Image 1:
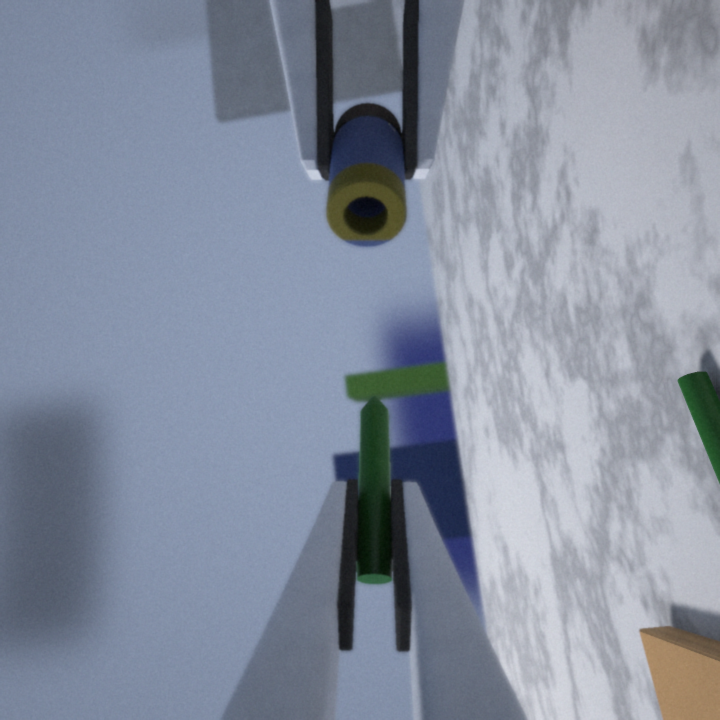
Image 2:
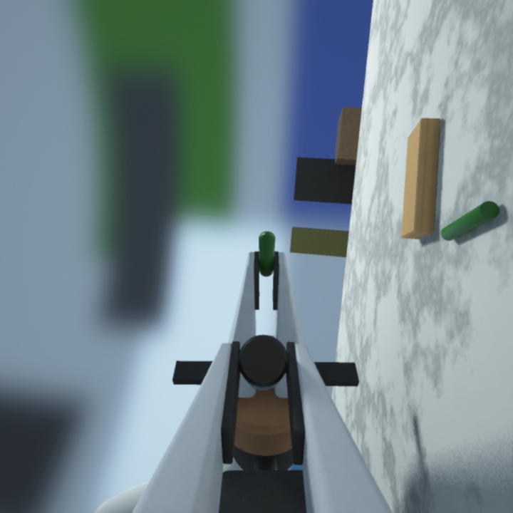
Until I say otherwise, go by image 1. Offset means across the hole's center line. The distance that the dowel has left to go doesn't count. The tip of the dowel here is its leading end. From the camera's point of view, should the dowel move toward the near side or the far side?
Toward the near side.

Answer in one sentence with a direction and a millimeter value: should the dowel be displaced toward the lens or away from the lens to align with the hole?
It should be displaced 45.7 mm toward the lens.

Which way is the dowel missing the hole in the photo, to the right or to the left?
It's missing it to the right.
